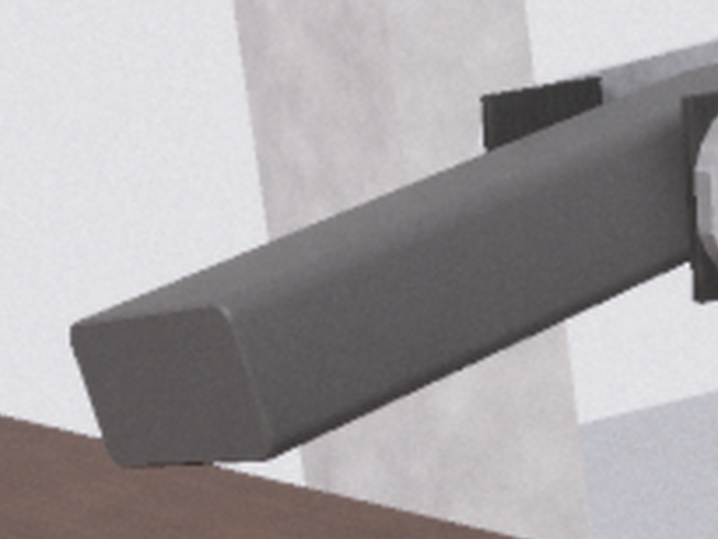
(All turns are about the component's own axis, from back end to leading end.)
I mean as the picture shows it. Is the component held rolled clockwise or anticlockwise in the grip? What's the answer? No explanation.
Anticlockwise

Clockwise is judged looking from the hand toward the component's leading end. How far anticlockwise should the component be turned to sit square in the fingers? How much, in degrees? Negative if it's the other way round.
+8
